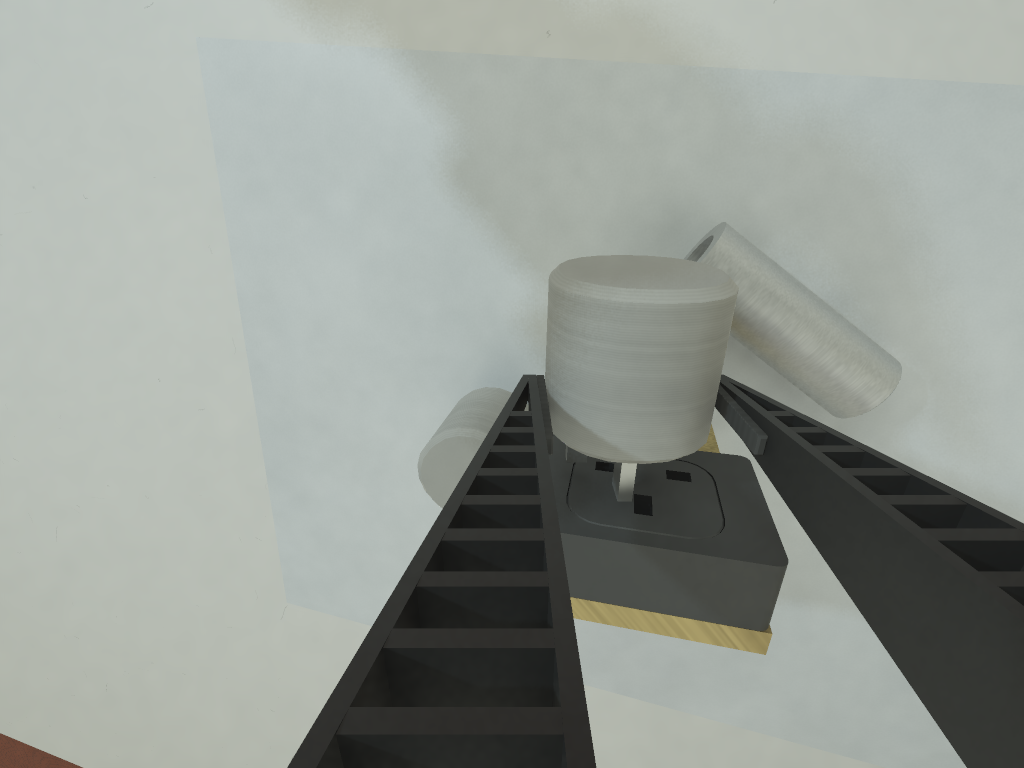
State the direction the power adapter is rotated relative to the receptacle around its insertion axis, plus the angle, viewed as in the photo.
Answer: counterclockwise, 13.0°
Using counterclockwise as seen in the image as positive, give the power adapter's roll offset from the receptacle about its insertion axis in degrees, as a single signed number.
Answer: 13.0
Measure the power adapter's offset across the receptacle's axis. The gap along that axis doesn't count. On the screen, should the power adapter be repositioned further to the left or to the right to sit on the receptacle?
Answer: It should be repositioned further to the right.
